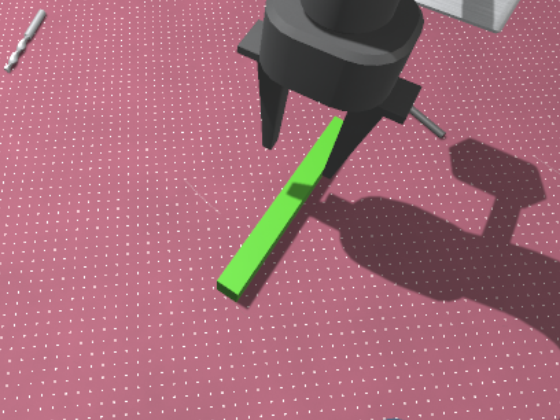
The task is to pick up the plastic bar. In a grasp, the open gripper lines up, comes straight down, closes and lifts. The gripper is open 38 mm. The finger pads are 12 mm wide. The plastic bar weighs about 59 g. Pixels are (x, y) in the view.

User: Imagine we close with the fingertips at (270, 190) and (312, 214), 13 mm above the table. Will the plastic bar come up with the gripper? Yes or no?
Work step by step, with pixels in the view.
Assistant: Way in: clear.
The fingers overlap it by 8 mm from their tips.
Width at the pads: 17 mm
Once gripped, the pads press on it head-on.
Weight: about 59 g
Center of mass: (289, 202), 1 mm horizontally from the middle of where it's gripped
The pads can hold that.
Answer: Yes
